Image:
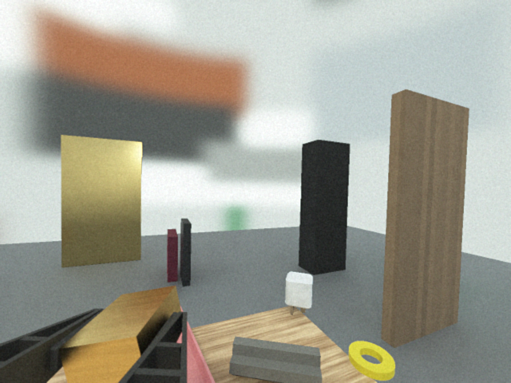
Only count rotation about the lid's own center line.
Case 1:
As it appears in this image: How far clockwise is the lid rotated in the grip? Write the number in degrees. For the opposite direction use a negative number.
-12

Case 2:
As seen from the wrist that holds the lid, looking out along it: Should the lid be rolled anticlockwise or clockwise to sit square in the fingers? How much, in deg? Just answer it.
clockwise, 12 deg

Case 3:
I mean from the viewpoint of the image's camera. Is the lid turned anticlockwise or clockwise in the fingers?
anticlockwise

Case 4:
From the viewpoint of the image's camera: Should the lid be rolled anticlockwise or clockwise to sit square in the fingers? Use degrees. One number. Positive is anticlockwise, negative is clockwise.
-12
